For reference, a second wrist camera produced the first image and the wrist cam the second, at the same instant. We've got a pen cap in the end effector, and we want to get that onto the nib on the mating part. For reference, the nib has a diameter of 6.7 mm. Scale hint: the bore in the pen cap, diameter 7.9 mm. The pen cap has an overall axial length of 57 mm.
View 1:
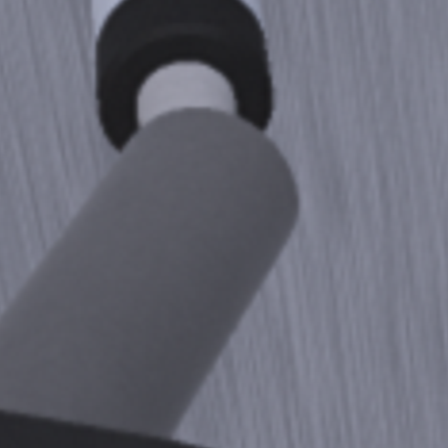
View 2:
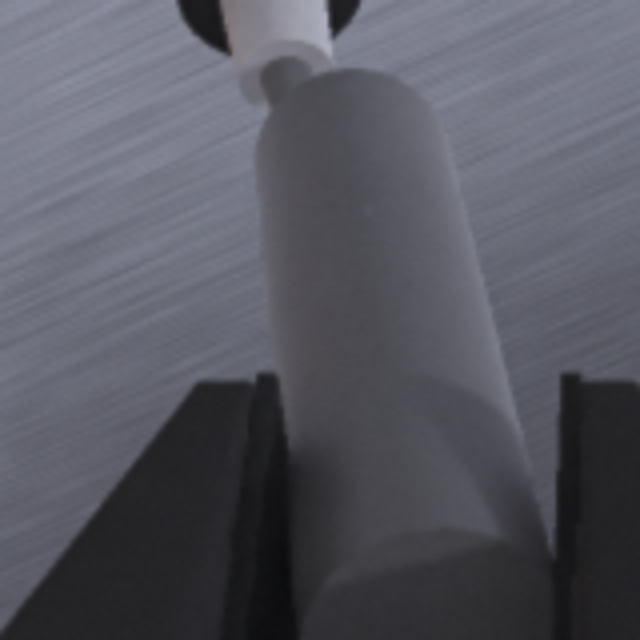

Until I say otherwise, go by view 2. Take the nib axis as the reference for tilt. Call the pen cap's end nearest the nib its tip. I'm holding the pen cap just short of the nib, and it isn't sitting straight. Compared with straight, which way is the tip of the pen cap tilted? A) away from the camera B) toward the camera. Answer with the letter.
A
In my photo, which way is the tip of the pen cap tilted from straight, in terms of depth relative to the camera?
Away from the camera
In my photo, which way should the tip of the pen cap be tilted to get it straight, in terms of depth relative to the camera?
Toward the camera
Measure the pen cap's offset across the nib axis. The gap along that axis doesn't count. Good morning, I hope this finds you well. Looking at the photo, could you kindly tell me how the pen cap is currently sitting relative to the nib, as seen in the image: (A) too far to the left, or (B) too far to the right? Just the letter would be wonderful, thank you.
B
